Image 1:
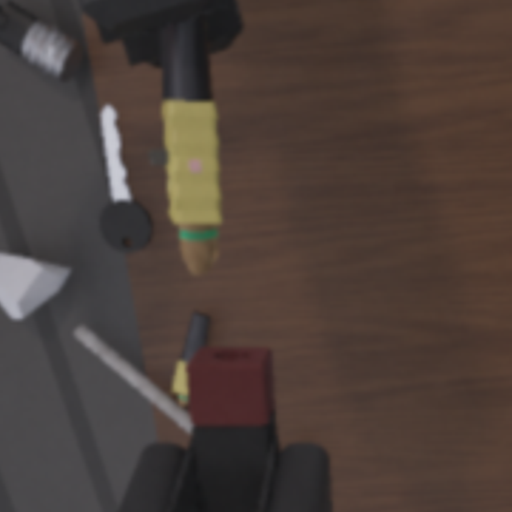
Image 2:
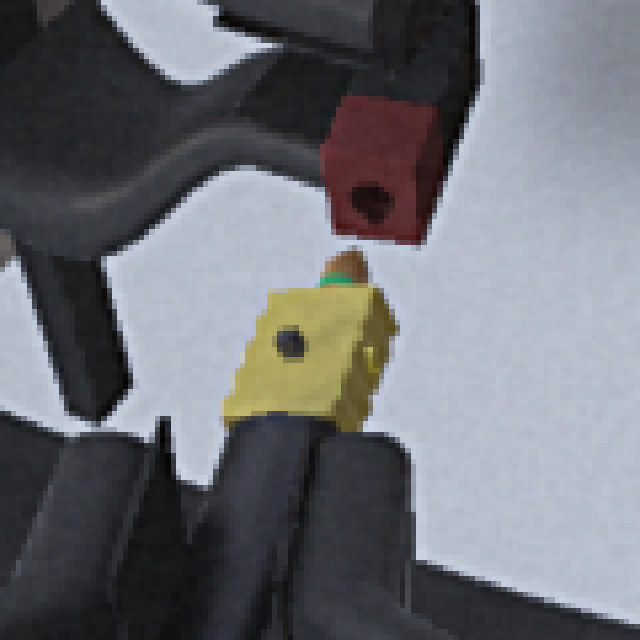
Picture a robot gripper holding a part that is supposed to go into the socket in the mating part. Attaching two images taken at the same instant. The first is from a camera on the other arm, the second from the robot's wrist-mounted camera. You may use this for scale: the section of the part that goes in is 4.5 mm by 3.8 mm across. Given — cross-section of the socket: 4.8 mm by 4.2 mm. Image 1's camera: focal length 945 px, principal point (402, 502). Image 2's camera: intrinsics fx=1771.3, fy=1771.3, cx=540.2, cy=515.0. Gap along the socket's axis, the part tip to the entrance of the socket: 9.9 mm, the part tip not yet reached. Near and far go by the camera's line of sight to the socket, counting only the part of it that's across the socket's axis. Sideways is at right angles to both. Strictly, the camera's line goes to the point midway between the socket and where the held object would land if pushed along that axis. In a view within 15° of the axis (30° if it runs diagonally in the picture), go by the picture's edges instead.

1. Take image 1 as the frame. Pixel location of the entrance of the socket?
(229, 355)
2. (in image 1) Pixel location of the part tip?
(198, 274)
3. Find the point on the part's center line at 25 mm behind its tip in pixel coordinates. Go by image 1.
(184, 50)
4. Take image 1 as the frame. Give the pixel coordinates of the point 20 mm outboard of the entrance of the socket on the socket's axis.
(217, 189)
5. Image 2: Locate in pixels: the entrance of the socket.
(372, 202)
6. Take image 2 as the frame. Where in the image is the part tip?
(355, 253)
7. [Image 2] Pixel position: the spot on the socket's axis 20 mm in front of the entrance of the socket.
(307, 367)
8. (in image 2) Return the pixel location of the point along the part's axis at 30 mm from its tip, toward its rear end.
(245, 545)
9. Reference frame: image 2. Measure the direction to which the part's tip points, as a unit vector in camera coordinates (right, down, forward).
[0.20, -0.78, 0.59]
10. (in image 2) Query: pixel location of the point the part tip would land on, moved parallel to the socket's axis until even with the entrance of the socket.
(386, 174)
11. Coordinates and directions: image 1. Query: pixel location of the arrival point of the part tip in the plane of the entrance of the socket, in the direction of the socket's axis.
(205, 352)
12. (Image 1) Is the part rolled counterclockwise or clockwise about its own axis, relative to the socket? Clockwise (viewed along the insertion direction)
Counterclockwise
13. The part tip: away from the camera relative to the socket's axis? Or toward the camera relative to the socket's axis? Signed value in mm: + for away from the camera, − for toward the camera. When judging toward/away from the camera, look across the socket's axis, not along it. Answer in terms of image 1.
2
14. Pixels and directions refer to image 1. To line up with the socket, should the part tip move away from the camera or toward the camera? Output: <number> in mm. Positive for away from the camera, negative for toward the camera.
-2
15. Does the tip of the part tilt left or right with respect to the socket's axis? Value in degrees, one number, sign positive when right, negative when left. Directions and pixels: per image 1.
-1.4
